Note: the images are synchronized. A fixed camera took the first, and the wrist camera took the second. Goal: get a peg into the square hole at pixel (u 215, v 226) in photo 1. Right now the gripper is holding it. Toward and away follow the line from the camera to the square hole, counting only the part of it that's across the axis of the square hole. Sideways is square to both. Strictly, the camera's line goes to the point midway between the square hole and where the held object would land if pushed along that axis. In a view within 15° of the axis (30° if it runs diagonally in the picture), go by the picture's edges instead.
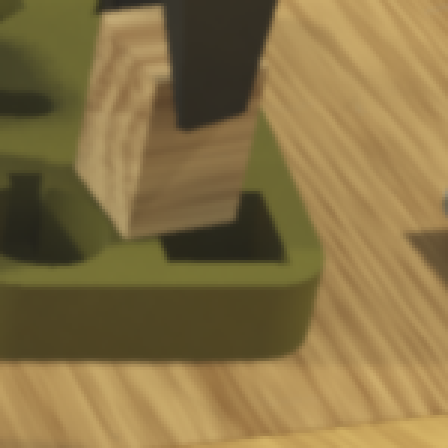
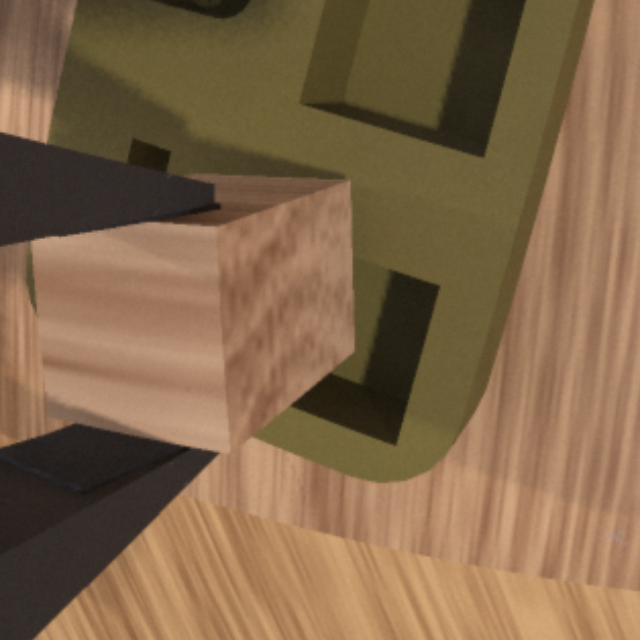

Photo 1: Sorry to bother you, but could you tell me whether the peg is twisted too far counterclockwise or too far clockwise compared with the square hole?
Counterclockwise
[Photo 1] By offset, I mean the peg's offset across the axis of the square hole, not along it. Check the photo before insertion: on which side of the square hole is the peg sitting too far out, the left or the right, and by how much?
The left, 12.9 mm
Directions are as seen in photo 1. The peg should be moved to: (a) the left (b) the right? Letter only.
b
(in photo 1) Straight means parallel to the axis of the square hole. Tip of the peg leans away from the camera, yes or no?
Yes
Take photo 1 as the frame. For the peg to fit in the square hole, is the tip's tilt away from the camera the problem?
Yes
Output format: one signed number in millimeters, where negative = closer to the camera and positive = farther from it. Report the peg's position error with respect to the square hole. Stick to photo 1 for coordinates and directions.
4.4
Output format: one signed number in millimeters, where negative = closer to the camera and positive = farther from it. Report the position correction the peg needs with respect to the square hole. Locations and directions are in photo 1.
-4.4
